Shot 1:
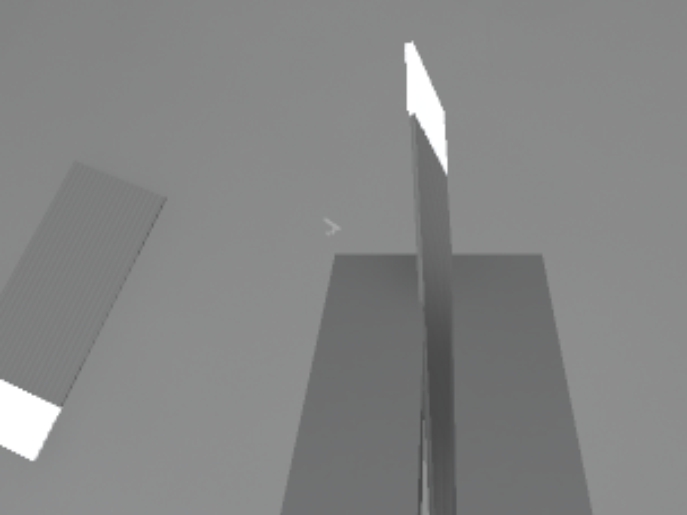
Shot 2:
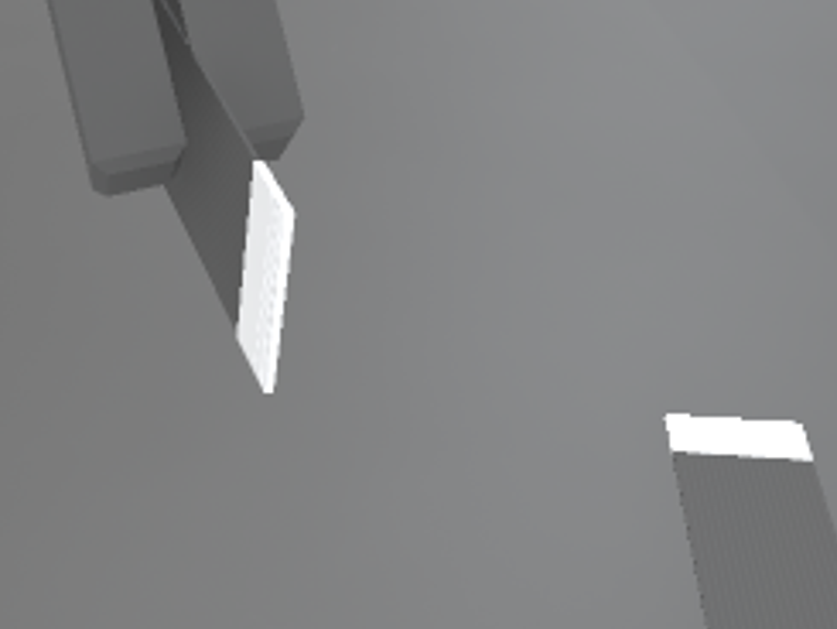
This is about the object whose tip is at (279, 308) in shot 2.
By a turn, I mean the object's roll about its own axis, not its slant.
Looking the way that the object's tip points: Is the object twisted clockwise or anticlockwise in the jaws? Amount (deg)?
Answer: Anticlockwise, 10.1°
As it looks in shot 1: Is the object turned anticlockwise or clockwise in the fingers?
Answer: Anticlockwise
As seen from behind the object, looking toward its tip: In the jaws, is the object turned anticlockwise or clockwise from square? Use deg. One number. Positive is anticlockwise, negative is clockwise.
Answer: 10.1
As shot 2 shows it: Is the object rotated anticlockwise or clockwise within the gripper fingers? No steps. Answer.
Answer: Clockwise
